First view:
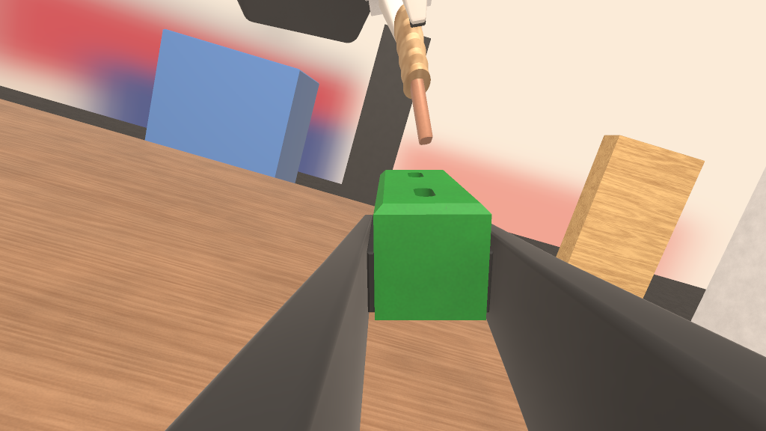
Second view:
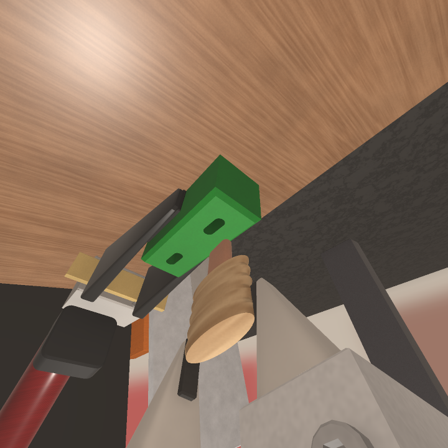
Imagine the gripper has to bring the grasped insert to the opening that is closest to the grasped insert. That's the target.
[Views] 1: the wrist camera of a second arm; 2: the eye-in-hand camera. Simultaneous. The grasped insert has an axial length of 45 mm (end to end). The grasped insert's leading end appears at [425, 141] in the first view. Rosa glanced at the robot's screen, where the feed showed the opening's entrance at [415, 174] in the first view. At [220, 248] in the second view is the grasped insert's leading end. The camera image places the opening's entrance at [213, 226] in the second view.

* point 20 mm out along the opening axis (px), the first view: [416, 119]
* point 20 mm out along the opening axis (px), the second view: [209, 260]
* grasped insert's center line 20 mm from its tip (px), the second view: [219, 278]
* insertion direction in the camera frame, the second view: [0.06, -0.71, 0.70]
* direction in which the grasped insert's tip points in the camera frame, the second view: [0.00, -0.47, 0.89]
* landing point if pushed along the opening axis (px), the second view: [222, 228]
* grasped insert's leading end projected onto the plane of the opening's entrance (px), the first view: [425, 174]

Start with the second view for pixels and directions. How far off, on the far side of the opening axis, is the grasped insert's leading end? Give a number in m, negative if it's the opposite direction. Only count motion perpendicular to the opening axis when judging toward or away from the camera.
0.0008

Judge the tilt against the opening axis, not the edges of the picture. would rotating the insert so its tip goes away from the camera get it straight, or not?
no

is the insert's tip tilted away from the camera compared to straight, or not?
yes

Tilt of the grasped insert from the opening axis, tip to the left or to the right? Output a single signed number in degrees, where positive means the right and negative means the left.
-1.7

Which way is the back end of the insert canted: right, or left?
It's canted right.

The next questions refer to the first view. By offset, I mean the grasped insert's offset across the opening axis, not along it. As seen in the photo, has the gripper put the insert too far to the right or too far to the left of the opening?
It has put it too far to the right.
